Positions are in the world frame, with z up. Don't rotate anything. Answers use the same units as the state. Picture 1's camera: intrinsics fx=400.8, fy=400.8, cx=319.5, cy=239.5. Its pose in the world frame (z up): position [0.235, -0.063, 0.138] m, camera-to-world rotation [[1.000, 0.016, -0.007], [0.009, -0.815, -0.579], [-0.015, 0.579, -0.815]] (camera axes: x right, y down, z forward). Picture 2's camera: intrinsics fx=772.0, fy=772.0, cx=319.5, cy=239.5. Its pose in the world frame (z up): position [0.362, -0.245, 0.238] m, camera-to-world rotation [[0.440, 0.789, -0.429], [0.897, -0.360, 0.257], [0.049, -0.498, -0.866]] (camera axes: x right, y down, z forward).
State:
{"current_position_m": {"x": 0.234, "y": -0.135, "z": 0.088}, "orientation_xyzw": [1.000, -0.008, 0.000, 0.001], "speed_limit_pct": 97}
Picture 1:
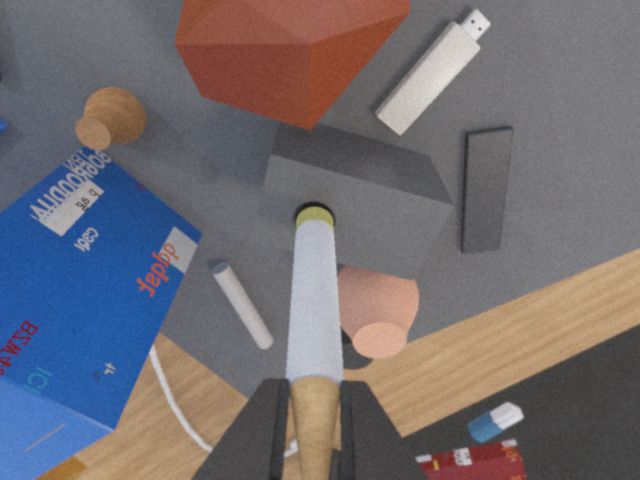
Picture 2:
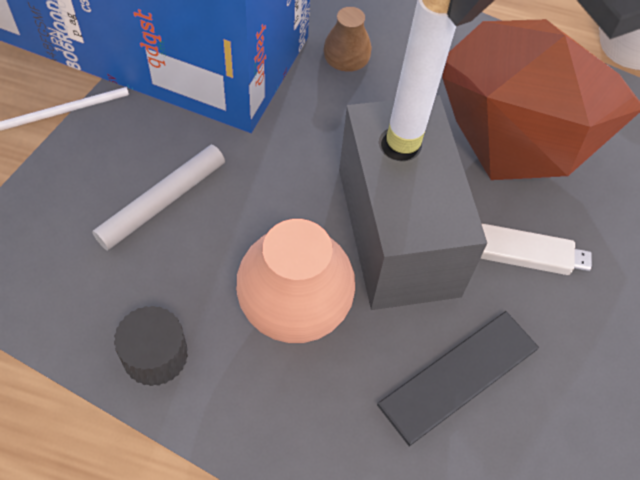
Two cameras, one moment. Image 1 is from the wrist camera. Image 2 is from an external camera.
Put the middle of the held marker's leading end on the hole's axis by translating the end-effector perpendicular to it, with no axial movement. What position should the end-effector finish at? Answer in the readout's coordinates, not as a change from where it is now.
{"x": 0.234, "y": -0.136, "z": 0.088}
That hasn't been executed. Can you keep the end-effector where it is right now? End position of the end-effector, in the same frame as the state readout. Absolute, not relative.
{"x": 0.234, "y": -0.135, "z": 0.088}
